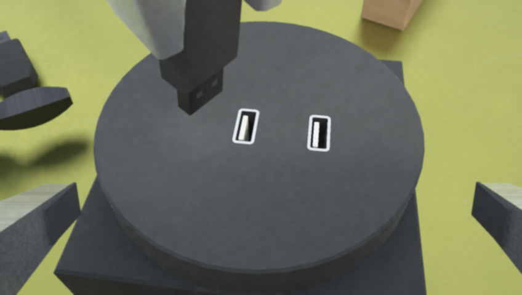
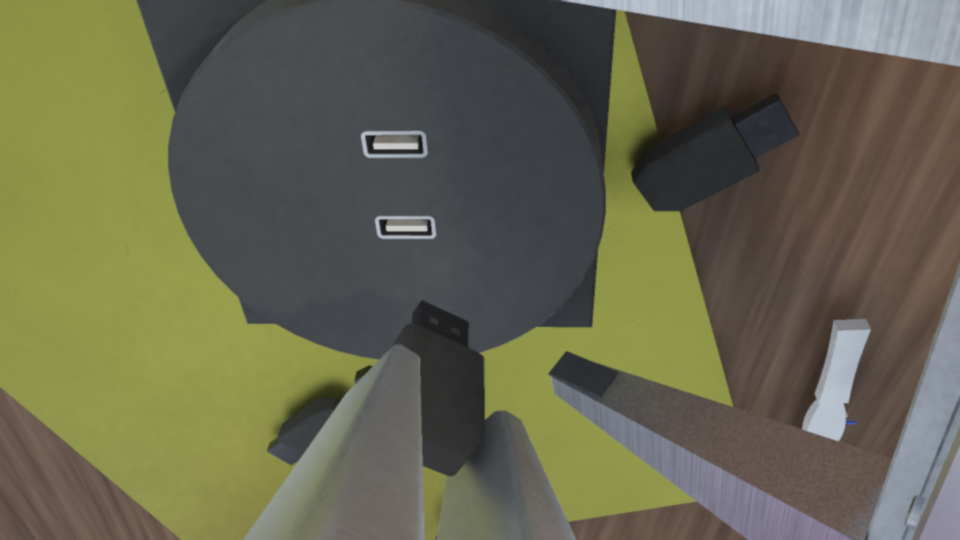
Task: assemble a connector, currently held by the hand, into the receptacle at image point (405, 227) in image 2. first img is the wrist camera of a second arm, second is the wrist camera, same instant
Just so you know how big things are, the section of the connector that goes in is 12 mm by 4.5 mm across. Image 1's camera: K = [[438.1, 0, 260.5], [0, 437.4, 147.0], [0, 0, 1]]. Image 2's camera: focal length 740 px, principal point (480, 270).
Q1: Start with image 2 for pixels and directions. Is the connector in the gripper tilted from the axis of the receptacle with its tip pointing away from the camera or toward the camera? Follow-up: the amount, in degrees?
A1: 8 degrees away
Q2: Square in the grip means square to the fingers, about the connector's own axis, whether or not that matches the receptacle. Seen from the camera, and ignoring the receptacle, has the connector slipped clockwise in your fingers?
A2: No
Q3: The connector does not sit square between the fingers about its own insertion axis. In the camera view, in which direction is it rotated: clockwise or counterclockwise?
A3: Counterclockwise
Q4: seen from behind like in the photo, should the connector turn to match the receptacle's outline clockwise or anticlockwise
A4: anticlockwise
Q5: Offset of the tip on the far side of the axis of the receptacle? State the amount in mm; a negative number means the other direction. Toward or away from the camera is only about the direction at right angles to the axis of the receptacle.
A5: 7.3
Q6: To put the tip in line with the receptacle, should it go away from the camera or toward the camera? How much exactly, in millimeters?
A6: 7.3 mm toward
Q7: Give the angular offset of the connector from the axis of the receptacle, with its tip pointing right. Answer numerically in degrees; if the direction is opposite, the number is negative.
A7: -2
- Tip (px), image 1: (200, 98)
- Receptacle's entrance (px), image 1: (246, 125)
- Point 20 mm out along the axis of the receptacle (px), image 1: (243, 77)
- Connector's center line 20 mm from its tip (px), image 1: (199, 40)
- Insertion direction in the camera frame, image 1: [0.01, 0.62, 0.78]
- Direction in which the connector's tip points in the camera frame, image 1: [-0.11, 0.55, 0.83]
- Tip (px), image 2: (440, 317)
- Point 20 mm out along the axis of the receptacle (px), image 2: (393, 283)
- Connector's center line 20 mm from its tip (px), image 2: (436, 377)
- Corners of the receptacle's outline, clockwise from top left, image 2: (378, 219), (430, 219), (432, 235), (381, 235)
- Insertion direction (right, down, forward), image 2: [0.06, -0.65, 0.76]
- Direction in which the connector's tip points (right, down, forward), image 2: [0.00, -0.55, 0.84]
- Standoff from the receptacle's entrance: 20.1 mm
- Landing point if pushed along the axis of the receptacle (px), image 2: (449, 259)
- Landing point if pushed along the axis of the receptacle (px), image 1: (208, 147)
